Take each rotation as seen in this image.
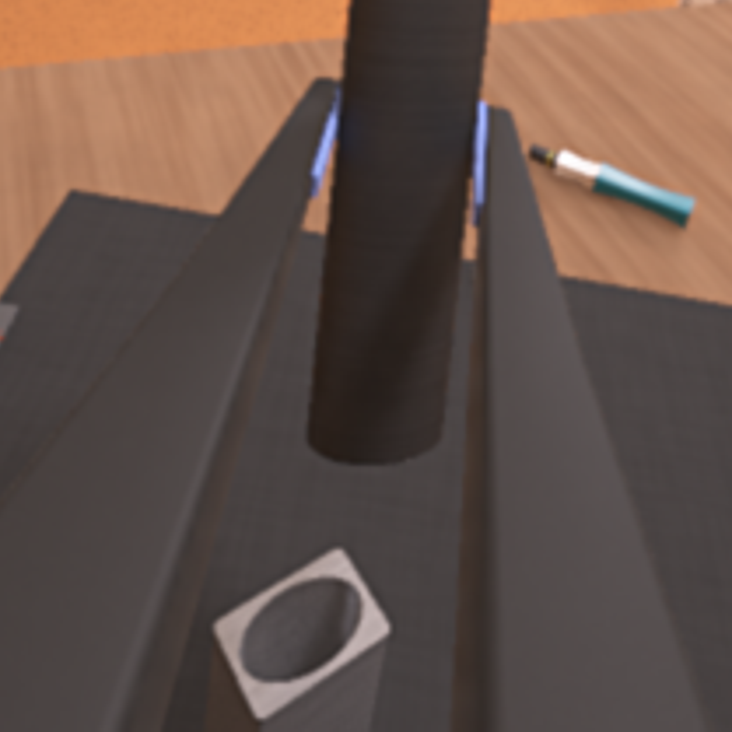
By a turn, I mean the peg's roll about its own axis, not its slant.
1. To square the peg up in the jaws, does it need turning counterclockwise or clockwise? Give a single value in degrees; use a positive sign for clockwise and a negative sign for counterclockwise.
19
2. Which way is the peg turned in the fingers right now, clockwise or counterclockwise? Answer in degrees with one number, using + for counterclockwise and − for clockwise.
19
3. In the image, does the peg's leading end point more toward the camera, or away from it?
away
